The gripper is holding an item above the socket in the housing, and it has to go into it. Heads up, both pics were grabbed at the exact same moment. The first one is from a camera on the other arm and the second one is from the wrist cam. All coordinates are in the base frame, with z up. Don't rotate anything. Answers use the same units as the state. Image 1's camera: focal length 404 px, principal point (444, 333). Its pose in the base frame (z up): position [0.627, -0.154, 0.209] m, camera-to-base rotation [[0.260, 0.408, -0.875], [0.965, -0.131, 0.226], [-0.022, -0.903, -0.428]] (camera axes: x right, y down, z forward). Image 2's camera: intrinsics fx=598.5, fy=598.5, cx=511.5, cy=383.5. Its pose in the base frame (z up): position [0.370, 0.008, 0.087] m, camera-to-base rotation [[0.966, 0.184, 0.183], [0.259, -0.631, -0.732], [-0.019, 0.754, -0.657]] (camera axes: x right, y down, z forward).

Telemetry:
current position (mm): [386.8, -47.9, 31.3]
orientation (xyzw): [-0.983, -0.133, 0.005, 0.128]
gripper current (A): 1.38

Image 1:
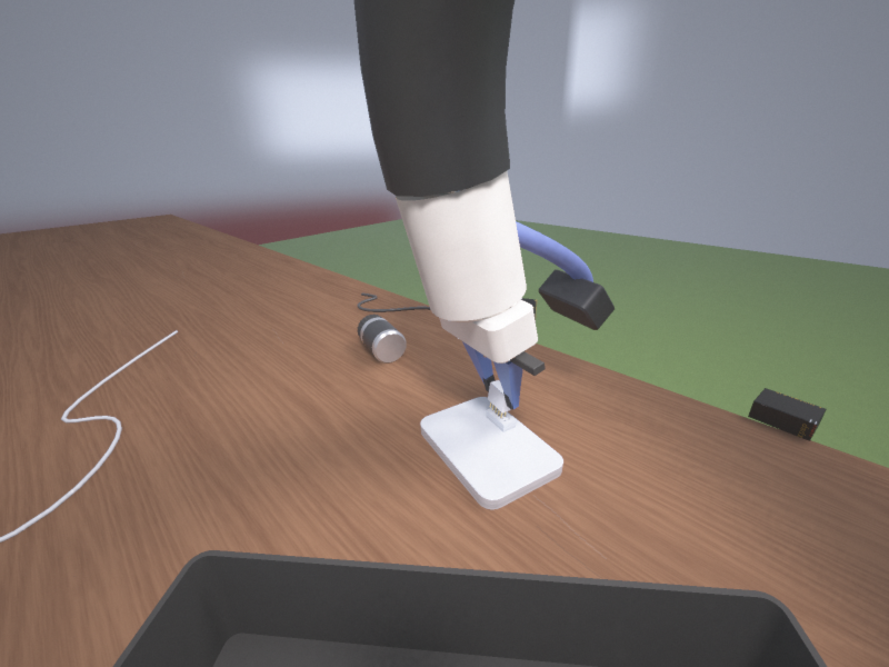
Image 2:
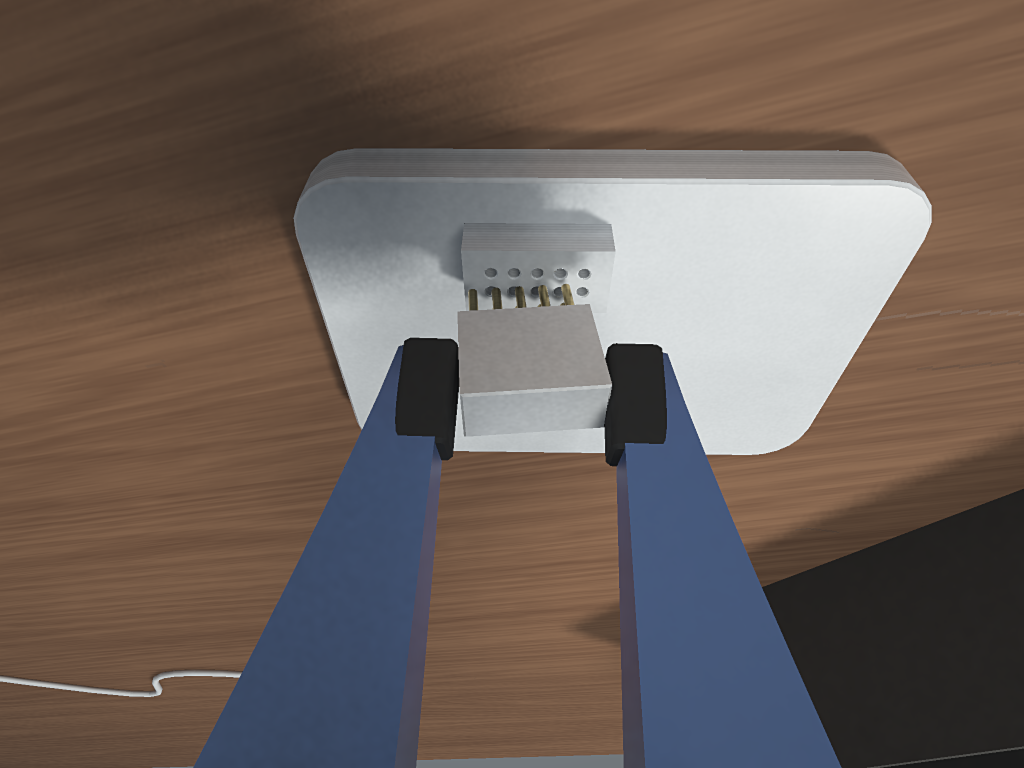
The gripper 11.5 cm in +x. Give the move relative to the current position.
[115.0, 0.0, 0.0]

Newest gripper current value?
1.38 A
